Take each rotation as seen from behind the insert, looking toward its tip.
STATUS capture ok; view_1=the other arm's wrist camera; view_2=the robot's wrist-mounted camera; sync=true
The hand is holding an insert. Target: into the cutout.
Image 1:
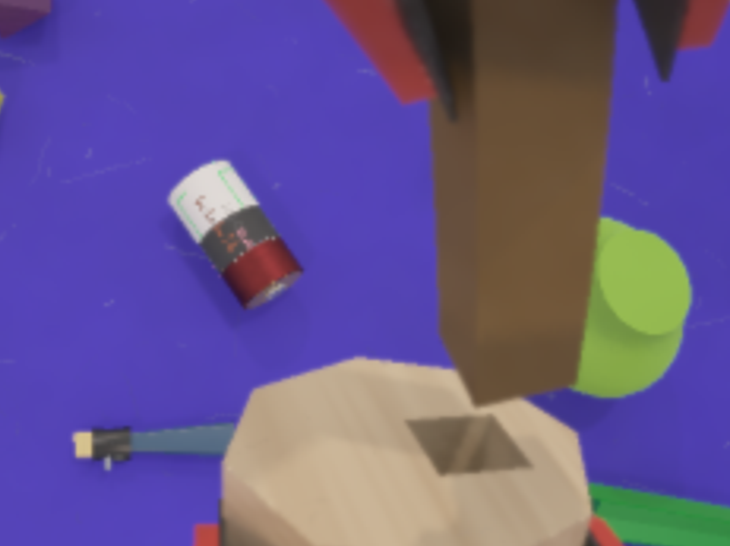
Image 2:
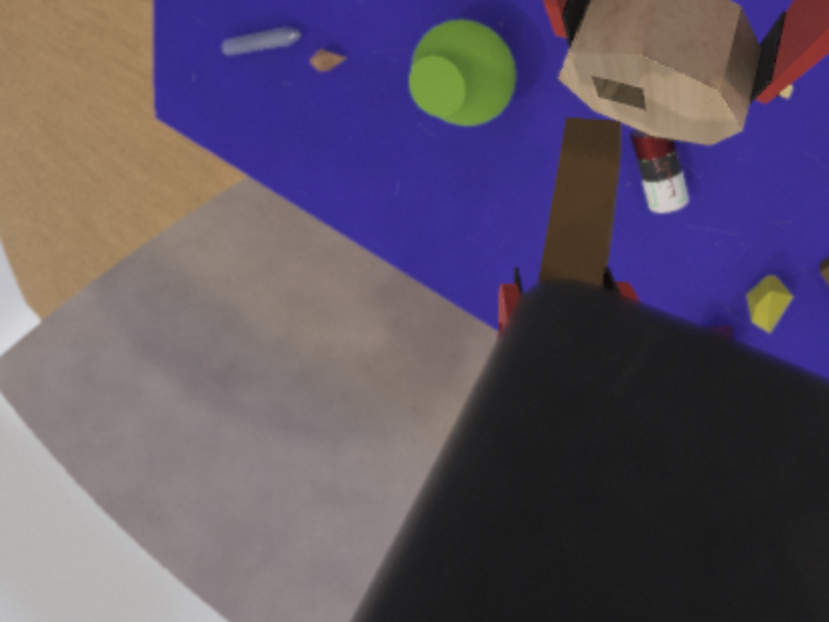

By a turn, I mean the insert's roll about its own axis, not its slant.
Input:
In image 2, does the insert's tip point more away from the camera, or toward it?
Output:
Away
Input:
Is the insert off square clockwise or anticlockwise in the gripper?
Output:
Anticlockwise
